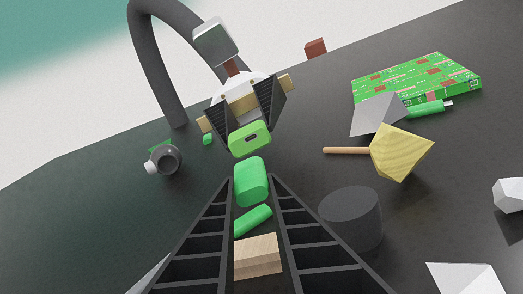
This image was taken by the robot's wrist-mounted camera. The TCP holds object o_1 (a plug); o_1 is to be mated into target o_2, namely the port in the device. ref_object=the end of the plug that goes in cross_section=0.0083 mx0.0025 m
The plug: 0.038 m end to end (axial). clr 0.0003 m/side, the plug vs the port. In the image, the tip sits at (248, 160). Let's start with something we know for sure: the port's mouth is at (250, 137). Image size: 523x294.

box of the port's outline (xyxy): [245, 133, 256, 141]
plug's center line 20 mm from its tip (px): (250, 177)
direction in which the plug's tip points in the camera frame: [-0.08, -0.34, 0.94]
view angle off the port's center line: 18 deg
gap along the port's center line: 67.9 mm
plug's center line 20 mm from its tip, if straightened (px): (249, 177)
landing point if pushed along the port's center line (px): (244, 123)
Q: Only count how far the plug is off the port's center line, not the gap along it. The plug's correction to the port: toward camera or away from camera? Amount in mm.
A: Away from camera, 10.6 mm.
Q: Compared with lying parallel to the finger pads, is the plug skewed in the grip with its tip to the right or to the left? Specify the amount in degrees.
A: 1 deg left
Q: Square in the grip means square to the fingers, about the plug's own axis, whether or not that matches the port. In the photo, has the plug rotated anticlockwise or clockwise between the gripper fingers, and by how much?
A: It has rotated 18° anticlockwise between the fingers.
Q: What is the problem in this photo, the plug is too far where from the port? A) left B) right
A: A
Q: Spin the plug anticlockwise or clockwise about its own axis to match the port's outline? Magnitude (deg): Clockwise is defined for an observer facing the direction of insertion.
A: 4 deg anticlockwise
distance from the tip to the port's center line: 11.0 mm
